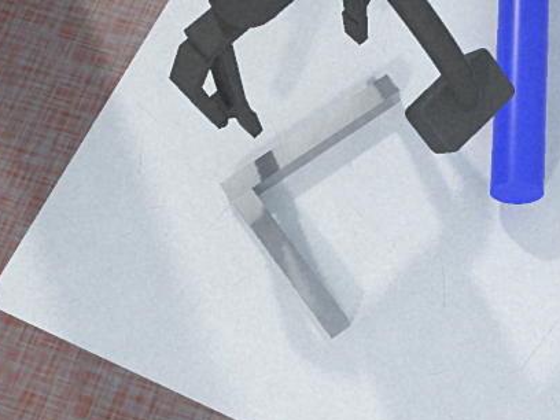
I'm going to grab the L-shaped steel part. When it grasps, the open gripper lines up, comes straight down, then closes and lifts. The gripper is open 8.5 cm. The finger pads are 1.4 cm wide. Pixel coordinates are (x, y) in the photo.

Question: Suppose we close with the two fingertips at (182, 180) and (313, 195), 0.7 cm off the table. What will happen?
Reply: It's held firmly, and lifts cleanly.
